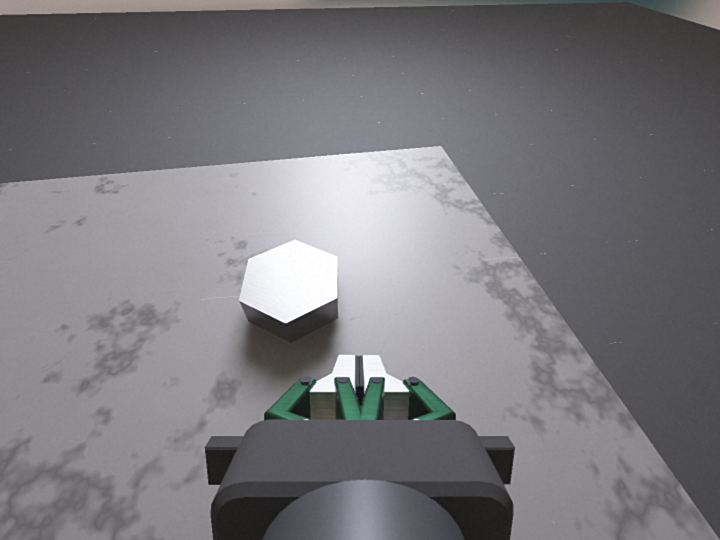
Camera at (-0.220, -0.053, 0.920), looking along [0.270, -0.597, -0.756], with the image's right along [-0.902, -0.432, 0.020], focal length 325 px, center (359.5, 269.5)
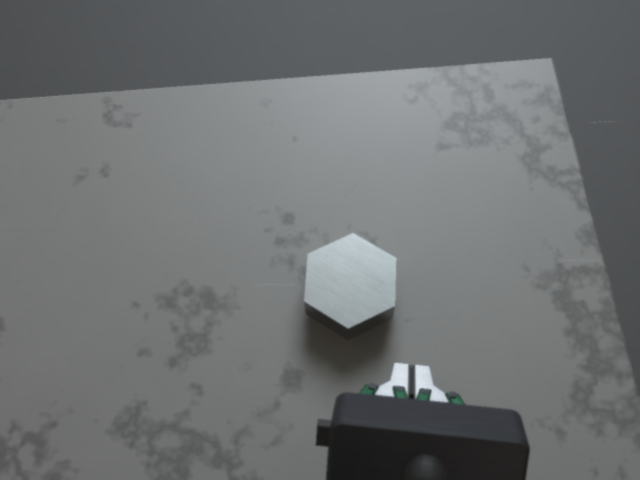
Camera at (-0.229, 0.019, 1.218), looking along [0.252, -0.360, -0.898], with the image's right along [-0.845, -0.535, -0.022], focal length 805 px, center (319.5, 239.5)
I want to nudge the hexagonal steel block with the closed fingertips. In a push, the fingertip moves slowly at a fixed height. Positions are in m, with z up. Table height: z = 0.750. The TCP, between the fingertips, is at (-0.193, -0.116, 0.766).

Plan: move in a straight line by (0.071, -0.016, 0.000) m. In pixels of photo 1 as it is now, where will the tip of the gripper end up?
(260, 295)

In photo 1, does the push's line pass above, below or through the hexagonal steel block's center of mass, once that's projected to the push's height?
Below it

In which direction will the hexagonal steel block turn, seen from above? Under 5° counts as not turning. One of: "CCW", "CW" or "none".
CW

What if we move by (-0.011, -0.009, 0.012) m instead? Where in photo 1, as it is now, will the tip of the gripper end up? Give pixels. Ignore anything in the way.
(388, 353)

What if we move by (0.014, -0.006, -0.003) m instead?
(339, 351)

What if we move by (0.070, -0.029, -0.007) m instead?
(277, 287)
